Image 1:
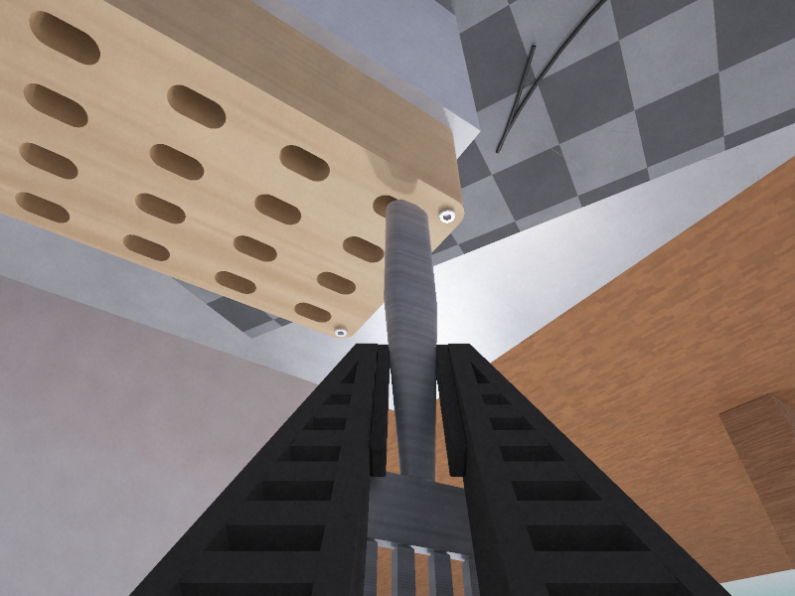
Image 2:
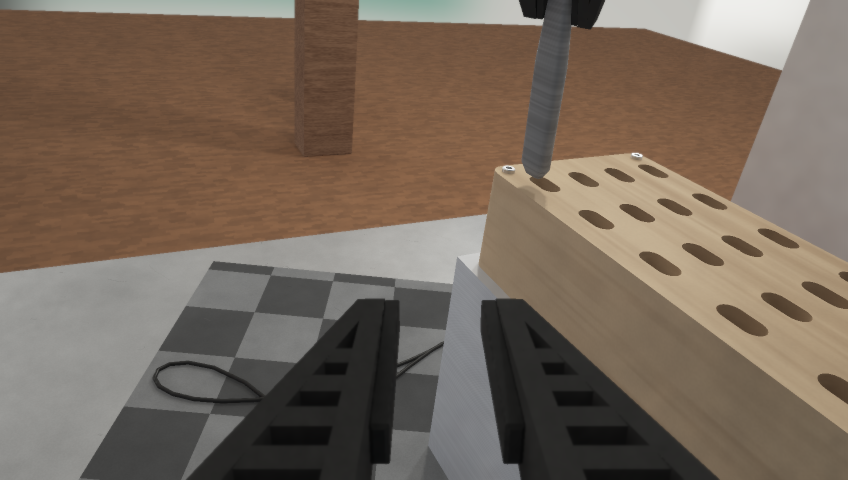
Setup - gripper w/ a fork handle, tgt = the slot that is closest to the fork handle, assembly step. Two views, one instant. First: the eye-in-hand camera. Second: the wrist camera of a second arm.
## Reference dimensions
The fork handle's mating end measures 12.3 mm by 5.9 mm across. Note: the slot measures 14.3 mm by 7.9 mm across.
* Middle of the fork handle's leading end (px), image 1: [406, 207]
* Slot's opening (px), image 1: [395, 210]
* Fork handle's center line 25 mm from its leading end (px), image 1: [408, 258]
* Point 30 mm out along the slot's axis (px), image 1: [394, 283]
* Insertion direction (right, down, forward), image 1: [0.00, -0.74, 0.67]
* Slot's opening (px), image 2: [544, 183]
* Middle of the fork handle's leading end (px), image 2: [534, 174]
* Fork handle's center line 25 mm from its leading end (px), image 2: [543, 110]
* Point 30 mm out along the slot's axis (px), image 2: [562, 106]
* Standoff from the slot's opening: 4.5 mm
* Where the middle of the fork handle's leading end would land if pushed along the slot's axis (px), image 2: [531, 185]
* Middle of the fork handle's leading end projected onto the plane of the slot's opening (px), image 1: [406, 197]
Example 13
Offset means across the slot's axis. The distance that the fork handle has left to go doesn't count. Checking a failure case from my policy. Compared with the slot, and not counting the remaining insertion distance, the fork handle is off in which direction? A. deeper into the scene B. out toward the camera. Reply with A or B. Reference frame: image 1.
B
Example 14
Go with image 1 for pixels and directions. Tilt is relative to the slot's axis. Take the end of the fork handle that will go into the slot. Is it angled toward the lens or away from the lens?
Away from the lens
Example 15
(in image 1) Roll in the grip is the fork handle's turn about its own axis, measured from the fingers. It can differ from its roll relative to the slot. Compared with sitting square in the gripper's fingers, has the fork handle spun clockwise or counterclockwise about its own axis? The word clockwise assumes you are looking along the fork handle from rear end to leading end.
Clockwise
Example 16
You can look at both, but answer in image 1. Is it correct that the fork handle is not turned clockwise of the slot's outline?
Yes
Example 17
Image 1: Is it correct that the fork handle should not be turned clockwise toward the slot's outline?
No
